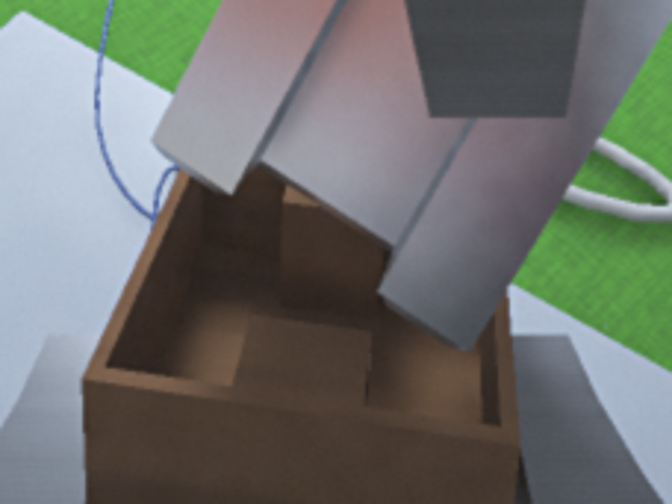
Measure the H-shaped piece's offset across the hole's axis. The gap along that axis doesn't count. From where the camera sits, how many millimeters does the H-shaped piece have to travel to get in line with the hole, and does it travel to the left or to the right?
0.9 mm, to the left

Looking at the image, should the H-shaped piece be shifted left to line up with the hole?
Yes

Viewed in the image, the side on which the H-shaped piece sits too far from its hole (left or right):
Right

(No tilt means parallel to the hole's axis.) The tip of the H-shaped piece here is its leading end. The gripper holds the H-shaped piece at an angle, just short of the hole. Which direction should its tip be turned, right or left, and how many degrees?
Right, 25 degrees

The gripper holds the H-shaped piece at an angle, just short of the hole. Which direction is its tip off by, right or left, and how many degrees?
Left, 25 degrees

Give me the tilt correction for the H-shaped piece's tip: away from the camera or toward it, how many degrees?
Away from the camera, 7°

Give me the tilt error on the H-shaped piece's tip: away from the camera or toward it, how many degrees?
Toward the camera, 7°

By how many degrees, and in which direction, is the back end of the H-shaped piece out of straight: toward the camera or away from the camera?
7°, away from the camera

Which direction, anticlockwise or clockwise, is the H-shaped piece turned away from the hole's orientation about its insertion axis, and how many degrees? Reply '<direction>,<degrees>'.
clockwise,10
